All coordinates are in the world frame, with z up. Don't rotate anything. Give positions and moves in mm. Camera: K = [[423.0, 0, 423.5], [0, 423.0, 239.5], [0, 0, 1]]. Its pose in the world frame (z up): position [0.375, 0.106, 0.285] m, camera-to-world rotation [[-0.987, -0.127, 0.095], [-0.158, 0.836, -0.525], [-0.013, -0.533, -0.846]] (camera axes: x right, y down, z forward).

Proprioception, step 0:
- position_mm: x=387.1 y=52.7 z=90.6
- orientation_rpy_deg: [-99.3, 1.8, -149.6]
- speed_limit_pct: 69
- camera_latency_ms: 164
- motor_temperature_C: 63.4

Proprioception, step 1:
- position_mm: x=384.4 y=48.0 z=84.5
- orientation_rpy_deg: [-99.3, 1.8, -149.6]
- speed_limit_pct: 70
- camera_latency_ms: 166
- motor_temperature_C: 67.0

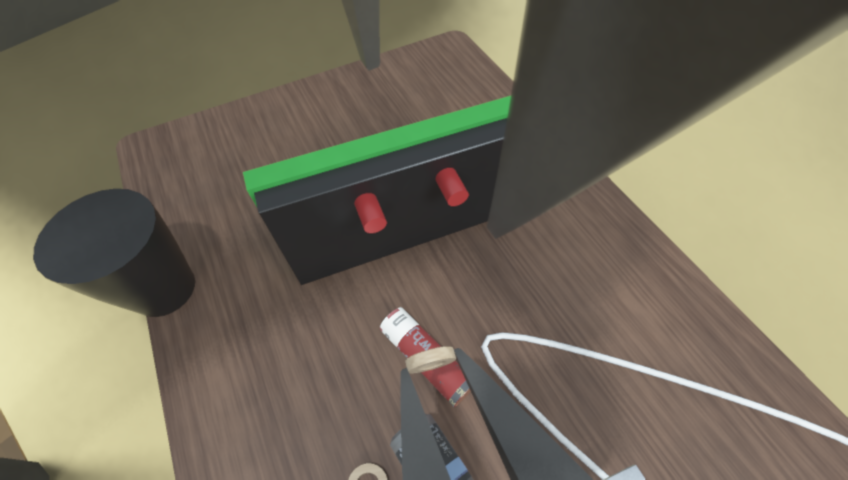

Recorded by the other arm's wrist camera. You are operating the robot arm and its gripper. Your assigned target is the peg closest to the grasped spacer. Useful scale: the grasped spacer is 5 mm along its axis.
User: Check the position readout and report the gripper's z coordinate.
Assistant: 84.5
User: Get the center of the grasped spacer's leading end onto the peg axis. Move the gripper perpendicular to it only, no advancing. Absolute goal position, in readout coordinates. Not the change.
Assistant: x=384.6 y=48.1 z=80.5
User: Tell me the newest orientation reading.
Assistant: [-99.3, 1.8, -149.6]
